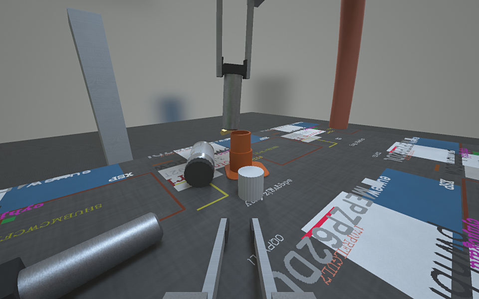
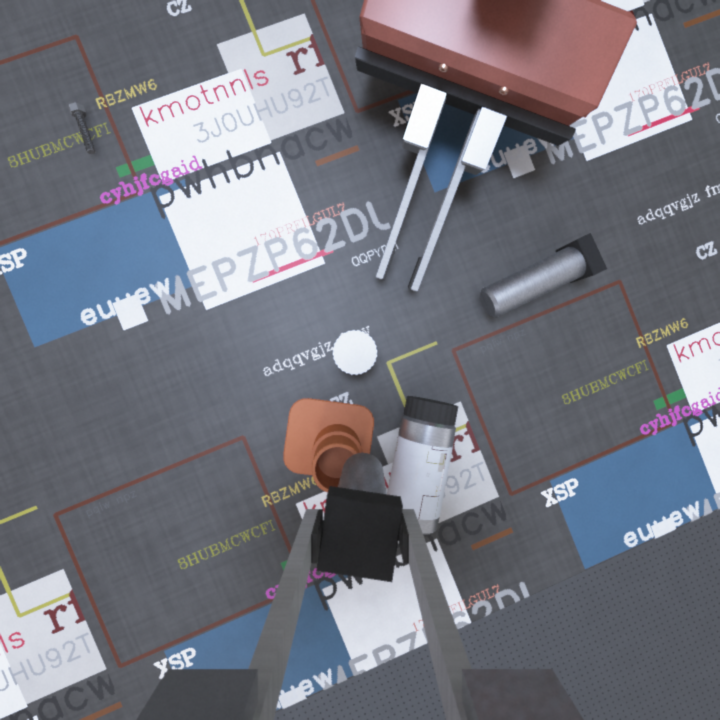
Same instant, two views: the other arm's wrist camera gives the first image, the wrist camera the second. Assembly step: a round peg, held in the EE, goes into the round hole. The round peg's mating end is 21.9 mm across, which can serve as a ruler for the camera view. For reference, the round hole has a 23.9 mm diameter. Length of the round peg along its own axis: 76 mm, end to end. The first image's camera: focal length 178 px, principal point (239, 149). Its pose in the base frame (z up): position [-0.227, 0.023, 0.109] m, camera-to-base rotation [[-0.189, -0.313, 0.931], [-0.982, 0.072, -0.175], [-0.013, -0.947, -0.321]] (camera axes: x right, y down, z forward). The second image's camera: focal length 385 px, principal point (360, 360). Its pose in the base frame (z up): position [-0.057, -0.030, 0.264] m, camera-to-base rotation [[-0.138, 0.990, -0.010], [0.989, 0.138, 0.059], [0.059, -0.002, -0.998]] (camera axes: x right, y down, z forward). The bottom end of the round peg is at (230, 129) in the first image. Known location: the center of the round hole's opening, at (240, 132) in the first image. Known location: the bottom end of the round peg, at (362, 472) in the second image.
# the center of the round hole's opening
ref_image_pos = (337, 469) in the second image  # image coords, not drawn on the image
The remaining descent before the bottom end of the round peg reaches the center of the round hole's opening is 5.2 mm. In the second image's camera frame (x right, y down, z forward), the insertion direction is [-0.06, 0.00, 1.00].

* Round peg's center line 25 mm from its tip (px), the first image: (231, 109)
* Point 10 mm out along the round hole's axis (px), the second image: (337, 474)
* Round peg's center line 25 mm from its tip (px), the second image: (362, 488)
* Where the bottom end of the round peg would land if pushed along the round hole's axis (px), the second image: (362, 469)
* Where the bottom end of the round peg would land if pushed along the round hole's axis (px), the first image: (230, 133)
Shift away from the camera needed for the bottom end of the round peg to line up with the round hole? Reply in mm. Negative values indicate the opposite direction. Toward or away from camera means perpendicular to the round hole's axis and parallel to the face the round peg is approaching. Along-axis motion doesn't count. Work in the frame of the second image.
-2.1
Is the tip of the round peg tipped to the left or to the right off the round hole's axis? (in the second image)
Right
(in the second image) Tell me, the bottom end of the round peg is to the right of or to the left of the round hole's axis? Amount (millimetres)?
13.4 mm right
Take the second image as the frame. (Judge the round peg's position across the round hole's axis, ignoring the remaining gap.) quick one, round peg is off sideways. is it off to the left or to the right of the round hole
to the right
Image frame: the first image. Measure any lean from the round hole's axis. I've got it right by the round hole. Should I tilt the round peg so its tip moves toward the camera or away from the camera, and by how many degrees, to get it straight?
Tip away from the camera, 2°
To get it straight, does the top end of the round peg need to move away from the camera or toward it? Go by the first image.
Toward
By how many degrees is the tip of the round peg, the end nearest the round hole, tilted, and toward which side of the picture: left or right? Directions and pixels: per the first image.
4° to the left
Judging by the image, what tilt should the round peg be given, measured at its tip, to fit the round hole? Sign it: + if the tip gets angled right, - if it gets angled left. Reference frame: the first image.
4°
